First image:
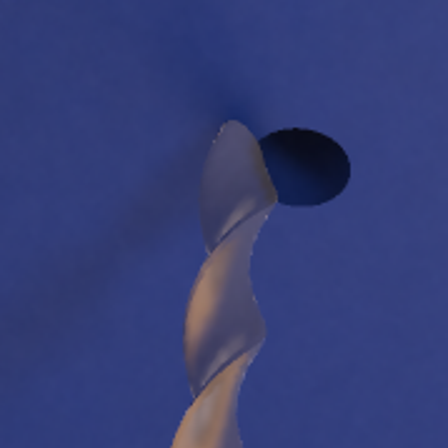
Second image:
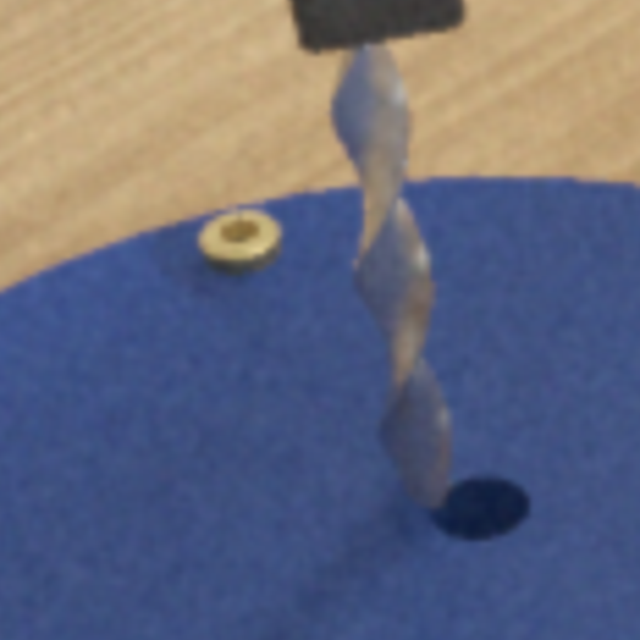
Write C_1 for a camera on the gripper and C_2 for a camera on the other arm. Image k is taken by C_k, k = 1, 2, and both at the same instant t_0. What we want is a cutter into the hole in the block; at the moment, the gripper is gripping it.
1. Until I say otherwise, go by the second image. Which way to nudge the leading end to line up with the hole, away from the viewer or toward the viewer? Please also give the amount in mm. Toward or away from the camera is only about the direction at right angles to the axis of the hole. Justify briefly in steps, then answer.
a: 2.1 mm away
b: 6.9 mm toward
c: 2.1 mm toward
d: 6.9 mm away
The second image: leading end at (422, 489), hole at (480, 508)
The first image: leading end at (242, 148), hole at (299, 168)
Let g be the gap along the axis, d the offset away from the second image's camera, and s the offset to the right in the second image
s ≈ -4.1 mm
In the second image it looks 2.0 mm out along the axis: 0.78 g + 0.62 d + 0.01 s = 2.0
In the first image it looks -1.0 mm out along the axis: 0.64 g - 0.77 d - 0.01 s = -1.0
Solving: g = 0.9 mm, d = 2.1 mm
Answer: c
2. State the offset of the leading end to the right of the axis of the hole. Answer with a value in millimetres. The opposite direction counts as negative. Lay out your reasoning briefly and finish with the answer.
Leading end at (422, 489), hole at (480, 508)
Gap along the axis ≈ 0.9 mm
Pushed straight in, it lands at (423, 498)
Its miss has a component of 54.8 px to the left
Scale that way ≈ 13.24 px/mm
Offset = 54.8 / 13.24 = 4.1 mm
Answer: -4.1
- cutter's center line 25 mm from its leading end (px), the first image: (219, 390)
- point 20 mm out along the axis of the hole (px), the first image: (286, 355)
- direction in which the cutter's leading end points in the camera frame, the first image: [-0.09, -0.72, 0.69]
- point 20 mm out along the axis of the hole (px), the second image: (452, 290)
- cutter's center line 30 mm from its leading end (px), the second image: (375, 153)
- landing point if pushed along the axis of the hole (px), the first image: (243, 141)
